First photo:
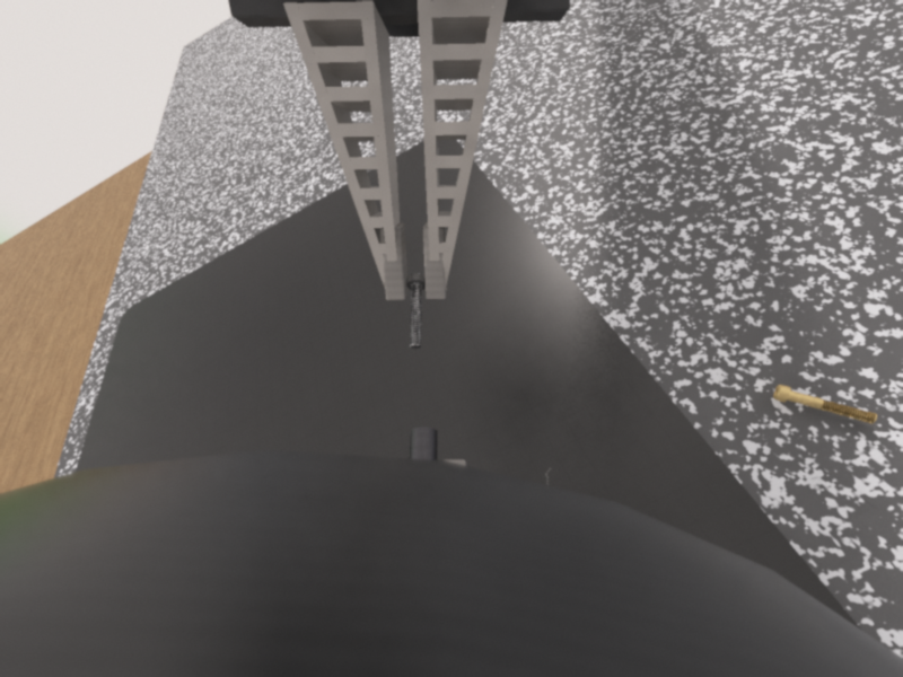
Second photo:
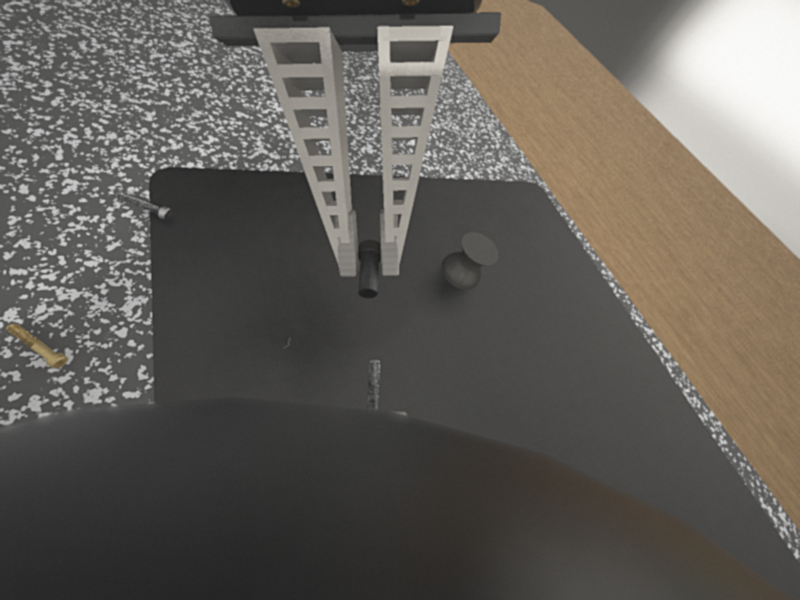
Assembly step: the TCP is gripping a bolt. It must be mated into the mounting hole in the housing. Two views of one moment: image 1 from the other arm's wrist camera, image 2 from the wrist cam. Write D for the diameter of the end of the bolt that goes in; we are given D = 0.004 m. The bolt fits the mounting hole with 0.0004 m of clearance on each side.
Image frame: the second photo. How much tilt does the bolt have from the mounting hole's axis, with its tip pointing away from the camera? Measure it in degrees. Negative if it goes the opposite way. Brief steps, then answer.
If it were straight, the bolt would be seen about 71° from end-on
It's seen about 62° from end-on
Its back end leans 71 - 62 = 9° toward the camera, so its tip points away from the camera
Final answer: 9
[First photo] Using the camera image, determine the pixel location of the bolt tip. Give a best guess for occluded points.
(415, 346)
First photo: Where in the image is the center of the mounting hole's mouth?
(424, 431)
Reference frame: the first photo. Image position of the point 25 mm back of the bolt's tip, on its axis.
(416, 285)
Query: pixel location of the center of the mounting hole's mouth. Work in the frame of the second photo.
(368, 293)
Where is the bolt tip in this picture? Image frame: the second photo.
(374, 362)
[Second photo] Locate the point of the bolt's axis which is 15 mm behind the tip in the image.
(373, 403)
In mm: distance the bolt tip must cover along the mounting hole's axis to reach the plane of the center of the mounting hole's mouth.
29.7 mm
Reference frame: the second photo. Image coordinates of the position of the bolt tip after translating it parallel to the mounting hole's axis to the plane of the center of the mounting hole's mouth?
(377, 292)
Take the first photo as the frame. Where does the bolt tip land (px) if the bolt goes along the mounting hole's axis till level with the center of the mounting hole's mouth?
(410, 430)
